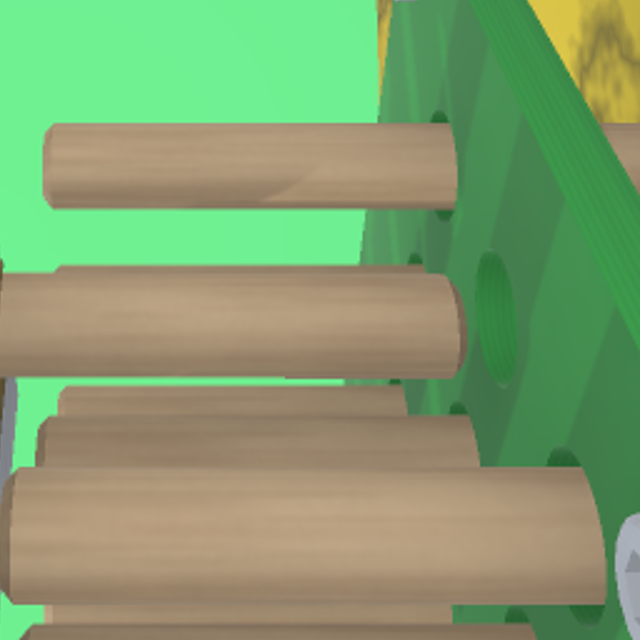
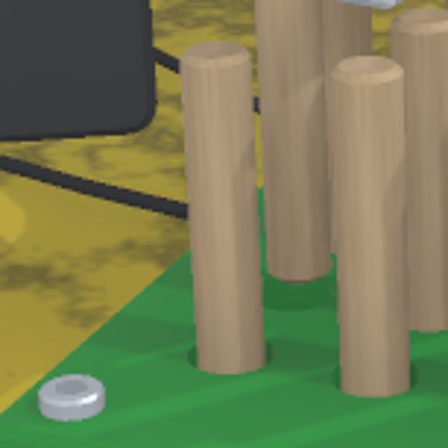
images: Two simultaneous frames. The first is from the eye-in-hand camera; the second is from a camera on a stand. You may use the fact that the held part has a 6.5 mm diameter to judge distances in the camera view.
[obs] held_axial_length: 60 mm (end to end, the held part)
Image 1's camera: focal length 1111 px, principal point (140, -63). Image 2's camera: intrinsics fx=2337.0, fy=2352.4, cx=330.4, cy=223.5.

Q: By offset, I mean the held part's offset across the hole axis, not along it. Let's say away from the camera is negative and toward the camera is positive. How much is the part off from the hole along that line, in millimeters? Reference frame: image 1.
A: -0.8 mm
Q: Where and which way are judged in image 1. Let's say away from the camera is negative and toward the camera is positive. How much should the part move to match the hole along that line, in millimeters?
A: +0.8 mm
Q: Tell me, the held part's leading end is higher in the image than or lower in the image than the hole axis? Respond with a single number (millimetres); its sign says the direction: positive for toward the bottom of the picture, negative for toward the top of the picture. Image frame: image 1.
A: +0.6
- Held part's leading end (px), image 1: (456, 325)
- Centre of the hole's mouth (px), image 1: (495, 316)
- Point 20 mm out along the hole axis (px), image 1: (189, 316)
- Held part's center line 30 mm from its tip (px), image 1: (1, 324)
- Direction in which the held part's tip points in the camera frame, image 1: [1.00, 0.00, 0.00]
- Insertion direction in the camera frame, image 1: [1.00, 0.00, 0.00]
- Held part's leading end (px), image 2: (299, 273)
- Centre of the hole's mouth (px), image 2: (292, 293)
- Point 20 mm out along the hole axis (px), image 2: (284, 106)
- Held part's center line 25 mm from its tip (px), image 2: (289, 35)
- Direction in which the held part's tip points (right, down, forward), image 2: [0.03, 0.92, 0.39]
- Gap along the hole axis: 2.4 mm
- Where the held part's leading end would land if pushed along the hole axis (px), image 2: (300, 295)
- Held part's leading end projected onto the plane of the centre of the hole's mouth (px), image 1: (492, 325)
